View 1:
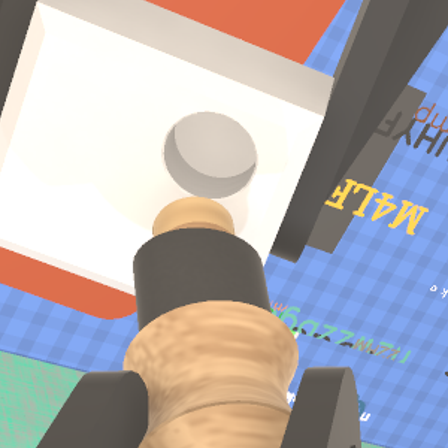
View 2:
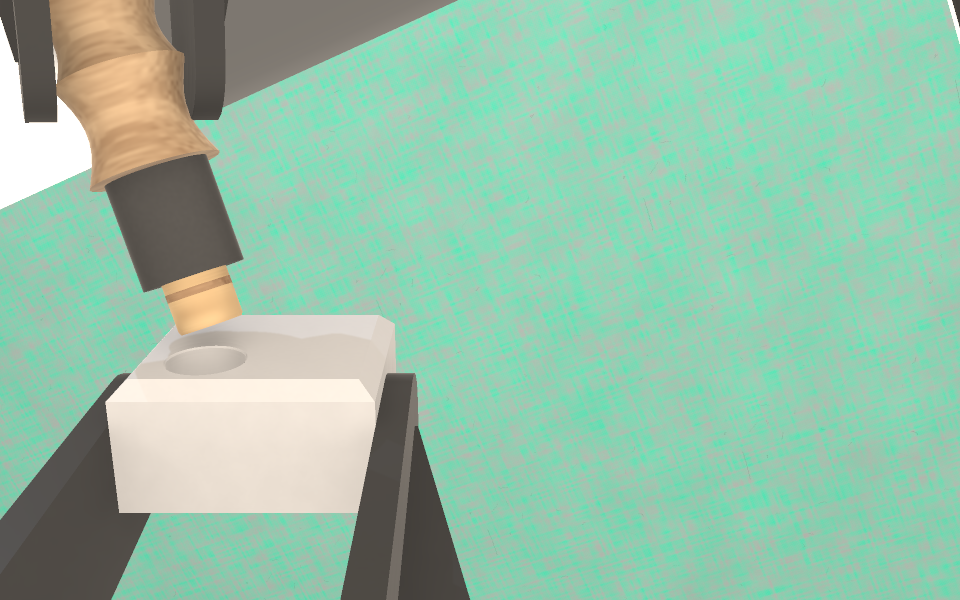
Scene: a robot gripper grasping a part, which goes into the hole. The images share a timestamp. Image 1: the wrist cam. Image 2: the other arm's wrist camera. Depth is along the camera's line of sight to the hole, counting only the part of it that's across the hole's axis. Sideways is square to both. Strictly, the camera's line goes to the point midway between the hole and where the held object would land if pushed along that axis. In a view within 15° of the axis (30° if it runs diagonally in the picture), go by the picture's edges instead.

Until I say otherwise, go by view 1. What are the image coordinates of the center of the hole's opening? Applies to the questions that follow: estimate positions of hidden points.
(209, 157)
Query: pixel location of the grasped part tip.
(192, 226)
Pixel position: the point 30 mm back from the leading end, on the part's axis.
(217, 404)
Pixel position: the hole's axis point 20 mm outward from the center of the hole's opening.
(181, 219)
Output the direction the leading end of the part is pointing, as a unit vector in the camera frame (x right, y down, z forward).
[-0.25, -0.67, 0.70]
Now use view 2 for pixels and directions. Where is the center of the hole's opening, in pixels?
(205, 359)
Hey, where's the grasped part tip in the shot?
(211, 324)
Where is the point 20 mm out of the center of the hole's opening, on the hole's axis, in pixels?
(193, 221)
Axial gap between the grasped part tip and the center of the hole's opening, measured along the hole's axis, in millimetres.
2 mm
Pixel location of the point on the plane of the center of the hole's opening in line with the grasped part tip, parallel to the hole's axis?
(213, 339)
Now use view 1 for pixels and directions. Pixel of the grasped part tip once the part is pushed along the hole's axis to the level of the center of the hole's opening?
(196, 218)
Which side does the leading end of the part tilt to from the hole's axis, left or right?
Left
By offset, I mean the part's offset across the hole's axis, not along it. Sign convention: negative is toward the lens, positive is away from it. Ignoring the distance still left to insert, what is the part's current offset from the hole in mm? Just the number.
8
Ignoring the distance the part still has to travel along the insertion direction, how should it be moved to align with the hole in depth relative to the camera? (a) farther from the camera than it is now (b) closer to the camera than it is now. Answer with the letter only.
b
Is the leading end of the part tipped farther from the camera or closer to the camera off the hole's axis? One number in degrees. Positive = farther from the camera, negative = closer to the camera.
-11.5
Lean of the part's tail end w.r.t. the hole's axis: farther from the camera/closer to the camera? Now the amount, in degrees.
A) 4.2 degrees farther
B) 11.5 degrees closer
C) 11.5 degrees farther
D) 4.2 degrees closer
C
